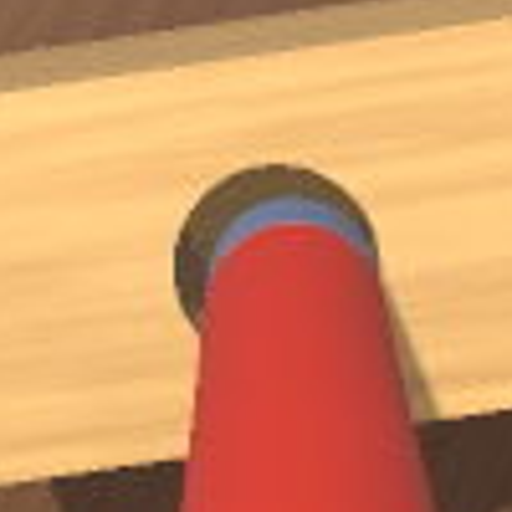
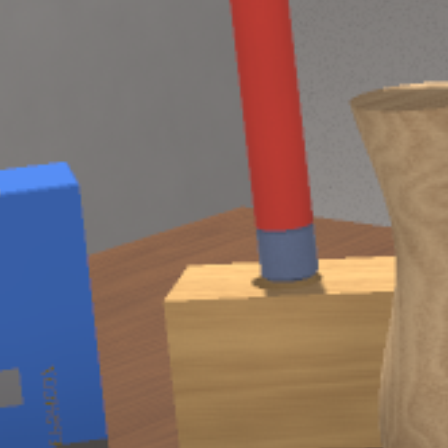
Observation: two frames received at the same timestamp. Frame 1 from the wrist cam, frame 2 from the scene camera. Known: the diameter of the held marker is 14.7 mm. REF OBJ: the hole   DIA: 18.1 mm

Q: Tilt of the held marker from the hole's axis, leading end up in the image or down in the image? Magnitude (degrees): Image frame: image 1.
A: 0°
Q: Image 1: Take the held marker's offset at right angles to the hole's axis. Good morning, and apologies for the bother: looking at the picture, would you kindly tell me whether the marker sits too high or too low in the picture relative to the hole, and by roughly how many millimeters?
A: Too low, by 1 mm
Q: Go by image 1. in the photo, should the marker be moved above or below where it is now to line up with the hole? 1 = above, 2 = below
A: 1
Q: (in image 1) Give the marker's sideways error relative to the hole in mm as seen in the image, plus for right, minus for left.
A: +1 mm
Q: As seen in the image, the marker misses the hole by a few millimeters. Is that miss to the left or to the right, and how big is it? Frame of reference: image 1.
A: To the right, 1 mm
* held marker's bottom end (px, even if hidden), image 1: [292, 280]
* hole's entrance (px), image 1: [277, 267]
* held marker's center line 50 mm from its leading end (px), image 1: [301, 424]
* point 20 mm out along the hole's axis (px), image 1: [279, 314]
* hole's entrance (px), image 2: [286, 279]
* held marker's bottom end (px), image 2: [290, 275]
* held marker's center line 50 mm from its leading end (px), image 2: [268, 81]
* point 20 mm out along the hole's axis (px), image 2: [278, 202]
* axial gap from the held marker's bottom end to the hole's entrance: 1 mm
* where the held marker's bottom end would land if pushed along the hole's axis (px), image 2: [290, 280]
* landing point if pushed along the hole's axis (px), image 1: [292, 277]
